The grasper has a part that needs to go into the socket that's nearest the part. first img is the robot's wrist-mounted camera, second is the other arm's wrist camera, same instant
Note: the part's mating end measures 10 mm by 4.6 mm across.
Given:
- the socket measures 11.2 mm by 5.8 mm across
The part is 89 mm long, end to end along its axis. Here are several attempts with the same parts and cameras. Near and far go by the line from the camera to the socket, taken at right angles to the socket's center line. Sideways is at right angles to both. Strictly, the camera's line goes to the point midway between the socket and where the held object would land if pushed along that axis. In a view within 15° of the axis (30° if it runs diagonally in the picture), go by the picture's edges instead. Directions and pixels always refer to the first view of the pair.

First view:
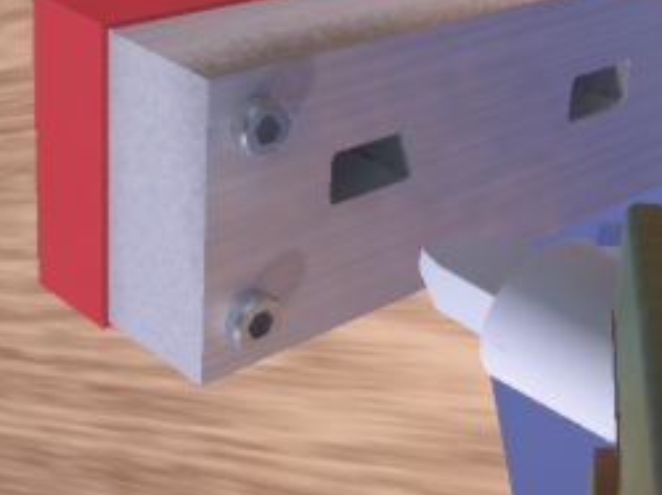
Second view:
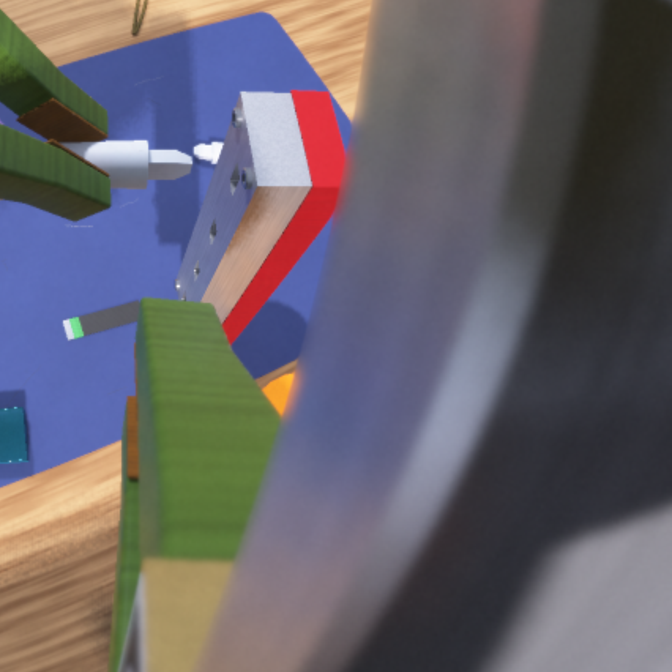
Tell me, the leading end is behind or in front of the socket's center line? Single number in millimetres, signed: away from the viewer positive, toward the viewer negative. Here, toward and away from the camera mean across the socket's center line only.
-1
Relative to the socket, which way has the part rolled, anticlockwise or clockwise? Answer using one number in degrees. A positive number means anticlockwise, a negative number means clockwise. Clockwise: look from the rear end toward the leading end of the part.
0
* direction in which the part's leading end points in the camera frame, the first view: [-0.76, -0.31, 0.57]
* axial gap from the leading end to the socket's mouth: 14 mm

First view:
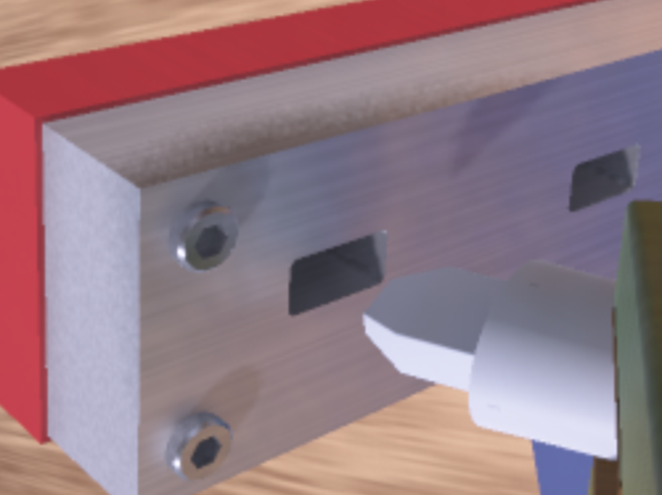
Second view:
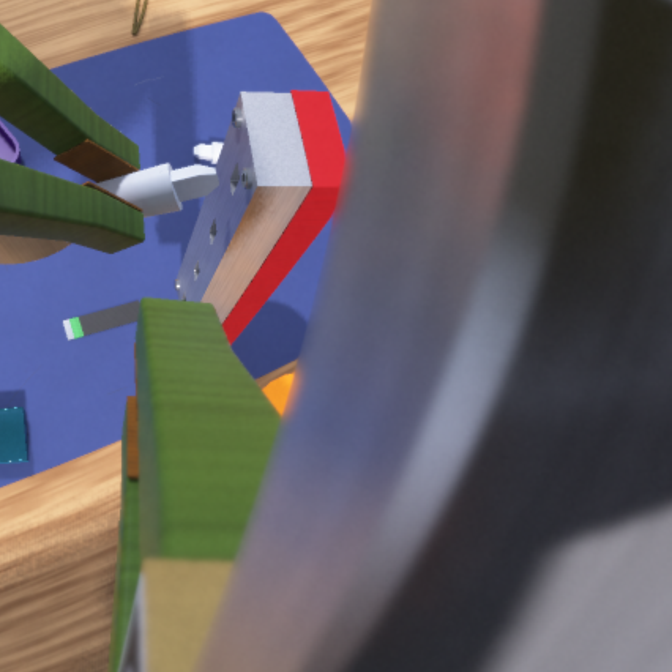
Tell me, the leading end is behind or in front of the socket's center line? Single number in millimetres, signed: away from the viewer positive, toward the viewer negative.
1
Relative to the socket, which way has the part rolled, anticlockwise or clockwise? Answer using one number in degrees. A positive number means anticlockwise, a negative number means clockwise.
14
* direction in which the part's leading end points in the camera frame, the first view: [-0.92, -0.17, 0.35]
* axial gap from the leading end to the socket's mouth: 5 mm

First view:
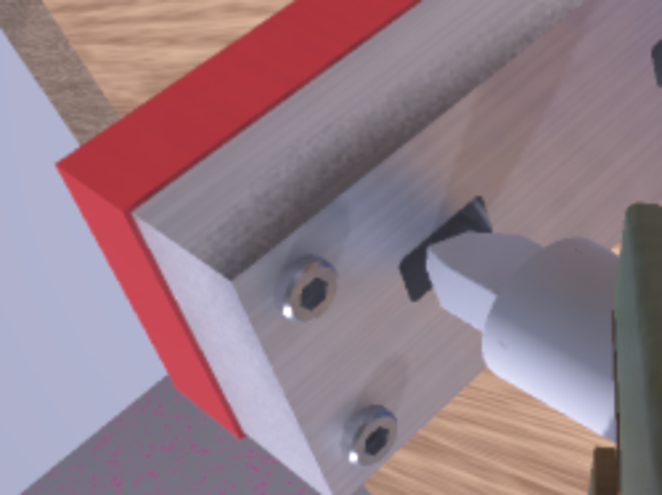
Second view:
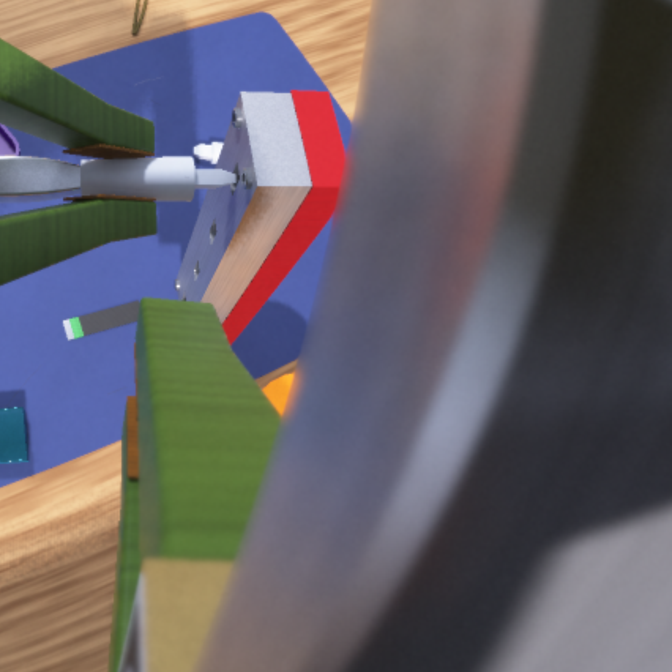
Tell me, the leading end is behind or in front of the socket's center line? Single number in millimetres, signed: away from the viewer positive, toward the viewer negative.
0
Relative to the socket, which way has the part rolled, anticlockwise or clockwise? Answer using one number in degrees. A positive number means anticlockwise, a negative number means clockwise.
-24
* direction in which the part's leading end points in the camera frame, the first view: [-0.74, -0.31, 0.60]
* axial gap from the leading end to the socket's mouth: 0 mm
